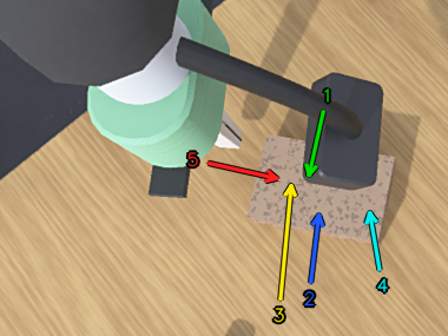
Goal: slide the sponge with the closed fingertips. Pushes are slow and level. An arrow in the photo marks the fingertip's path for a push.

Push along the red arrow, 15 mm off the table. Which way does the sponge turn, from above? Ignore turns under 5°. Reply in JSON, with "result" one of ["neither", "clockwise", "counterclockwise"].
{"result": "neither"}

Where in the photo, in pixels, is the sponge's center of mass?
(323, 189)

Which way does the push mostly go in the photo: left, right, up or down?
right

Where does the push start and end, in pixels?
From (208, 163) to (276, 178)
